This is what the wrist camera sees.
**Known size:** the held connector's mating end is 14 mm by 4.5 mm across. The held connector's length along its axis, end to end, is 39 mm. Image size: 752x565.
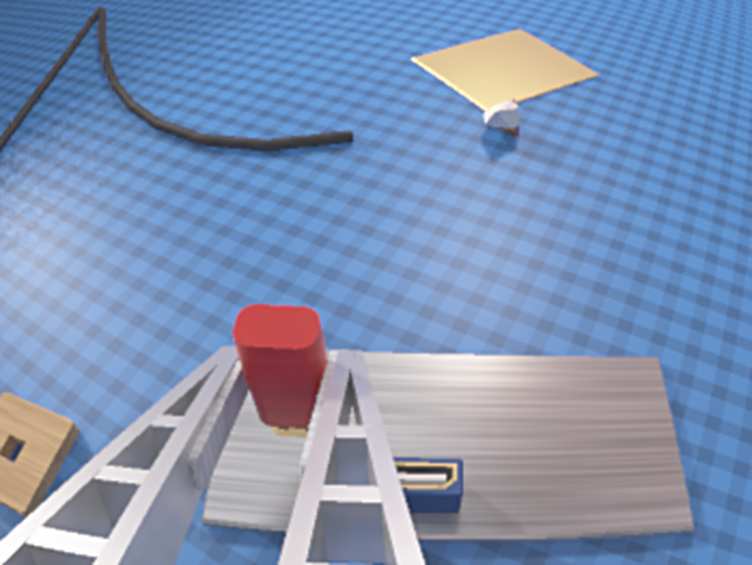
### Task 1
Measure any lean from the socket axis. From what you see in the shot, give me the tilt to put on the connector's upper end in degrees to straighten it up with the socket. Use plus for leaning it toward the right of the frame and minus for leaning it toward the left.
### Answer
-2°

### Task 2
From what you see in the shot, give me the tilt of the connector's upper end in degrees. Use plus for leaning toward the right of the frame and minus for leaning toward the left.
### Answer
2°

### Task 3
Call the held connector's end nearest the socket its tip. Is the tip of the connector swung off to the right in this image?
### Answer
No.

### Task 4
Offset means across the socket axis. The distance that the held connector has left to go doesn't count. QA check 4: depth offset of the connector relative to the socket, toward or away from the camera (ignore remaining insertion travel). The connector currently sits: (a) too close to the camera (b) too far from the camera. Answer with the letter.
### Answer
b

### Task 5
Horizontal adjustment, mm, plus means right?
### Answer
24.9 mm

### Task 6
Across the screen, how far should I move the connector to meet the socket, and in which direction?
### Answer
24.9 mm to the right
